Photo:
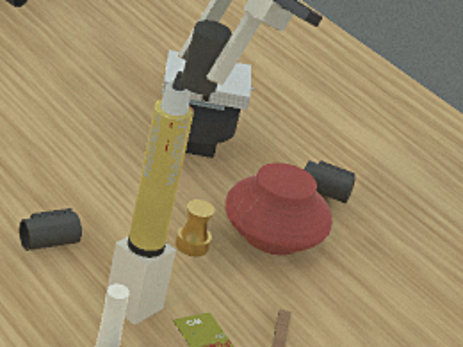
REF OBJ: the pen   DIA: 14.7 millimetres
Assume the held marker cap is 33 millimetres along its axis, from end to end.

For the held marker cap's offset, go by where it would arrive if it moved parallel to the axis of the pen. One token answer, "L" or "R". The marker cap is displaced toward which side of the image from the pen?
R

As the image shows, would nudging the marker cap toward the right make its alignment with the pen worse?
Yes

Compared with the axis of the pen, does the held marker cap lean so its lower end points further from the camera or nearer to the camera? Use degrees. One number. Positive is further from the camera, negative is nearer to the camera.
+2

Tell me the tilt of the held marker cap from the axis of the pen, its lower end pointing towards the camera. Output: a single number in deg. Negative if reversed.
-2

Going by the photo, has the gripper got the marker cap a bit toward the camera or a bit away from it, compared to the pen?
A bit toward the camera, 11.7 mm.

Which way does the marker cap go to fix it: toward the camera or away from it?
Away from the camera, 11.7 mm.

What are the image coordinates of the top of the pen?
(181, 73)

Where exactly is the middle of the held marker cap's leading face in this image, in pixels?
(198, 84)

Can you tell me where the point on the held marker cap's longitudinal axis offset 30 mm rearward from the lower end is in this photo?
(211, 35)

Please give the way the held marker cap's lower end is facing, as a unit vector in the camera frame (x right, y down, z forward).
[-0.20, 0.85, 0.49]

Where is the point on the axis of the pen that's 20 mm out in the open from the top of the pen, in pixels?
(188, 40)

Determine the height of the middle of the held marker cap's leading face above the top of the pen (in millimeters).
2.3 mm

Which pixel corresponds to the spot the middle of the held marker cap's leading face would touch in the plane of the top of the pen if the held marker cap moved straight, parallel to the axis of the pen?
(197, 88)

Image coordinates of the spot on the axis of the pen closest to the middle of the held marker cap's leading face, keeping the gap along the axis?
(182, 69)
